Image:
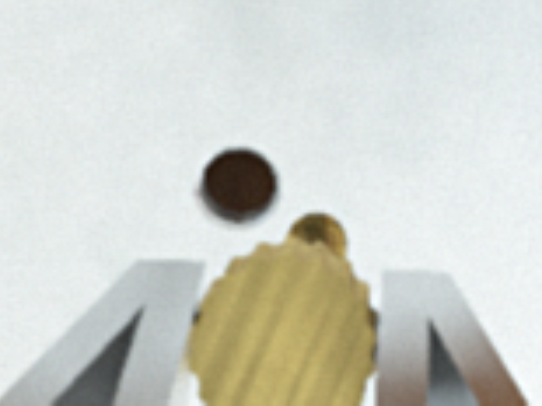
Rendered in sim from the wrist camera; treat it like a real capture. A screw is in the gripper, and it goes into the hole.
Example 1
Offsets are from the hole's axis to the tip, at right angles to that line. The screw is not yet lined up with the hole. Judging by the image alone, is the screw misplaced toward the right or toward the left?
Toward the right

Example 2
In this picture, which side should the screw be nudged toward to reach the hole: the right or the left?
It should be nudged toward the left.

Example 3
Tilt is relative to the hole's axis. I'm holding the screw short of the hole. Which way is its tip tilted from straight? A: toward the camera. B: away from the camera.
B

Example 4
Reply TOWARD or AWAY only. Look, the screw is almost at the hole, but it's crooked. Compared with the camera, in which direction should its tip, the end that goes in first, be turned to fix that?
TOWARD

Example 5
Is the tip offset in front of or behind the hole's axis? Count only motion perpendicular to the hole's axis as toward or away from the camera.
In front

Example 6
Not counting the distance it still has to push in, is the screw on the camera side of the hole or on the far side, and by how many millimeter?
On the camera side, 2 mm.

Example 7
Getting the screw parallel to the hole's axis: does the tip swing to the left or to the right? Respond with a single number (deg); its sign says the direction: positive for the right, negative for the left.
-2.9

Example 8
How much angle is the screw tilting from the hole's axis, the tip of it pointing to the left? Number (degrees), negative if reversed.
-2.9

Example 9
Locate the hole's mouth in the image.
(237, 188)

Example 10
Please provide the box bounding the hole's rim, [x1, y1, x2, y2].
[198, 150, 276, 225]

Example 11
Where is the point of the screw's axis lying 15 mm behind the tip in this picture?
(294, 312)

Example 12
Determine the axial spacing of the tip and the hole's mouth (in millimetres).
12

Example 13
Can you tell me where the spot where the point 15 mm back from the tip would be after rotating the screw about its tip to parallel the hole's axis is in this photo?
(298, 346)

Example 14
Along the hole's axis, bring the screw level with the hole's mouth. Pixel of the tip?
(328, 178)
